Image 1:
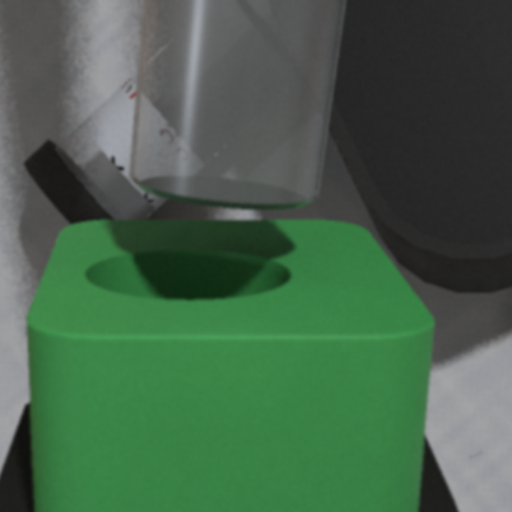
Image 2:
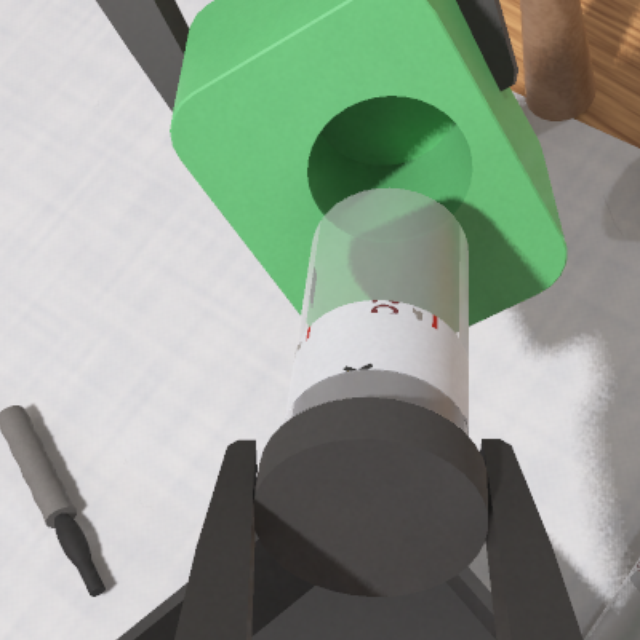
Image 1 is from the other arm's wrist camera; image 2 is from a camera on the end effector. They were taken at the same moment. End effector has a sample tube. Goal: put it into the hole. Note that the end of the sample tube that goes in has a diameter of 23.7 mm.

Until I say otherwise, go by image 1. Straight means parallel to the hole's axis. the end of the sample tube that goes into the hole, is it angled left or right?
left
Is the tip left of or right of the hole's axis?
right
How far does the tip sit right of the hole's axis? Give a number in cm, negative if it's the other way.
0.4
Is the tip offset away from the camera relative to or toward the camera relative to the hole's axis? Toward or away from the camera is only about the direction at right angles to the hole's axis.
away
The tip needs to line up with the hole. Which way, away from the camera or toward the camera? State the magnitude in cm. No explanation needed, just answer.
toward, 0.7 cm
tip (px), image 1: (223, 191)
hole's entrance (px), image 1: (188, 272)
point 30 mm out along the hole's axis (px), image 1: (189, 11)
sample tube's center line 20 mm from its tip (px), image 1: (241, 23)
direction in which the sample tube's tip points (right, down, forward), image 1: [-0.09, 0.92, 0.37]
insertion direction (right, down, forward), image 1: [0.00, 0.93, 0.37]
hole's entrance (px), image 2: (389, 172)
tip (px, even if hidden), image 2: (390, 251)
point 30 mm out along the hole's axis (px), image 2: (397, 286)
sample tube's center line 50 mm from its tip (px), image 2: (371, 490)
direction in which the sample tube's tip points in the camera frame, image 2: [0.07, -0.71, 0.70]
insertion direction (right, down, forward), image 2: [0.00, -0.68, 0.73]
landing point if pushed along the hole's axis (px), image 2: (388, 221)
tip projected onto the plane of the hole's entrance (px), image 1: (221, 258)
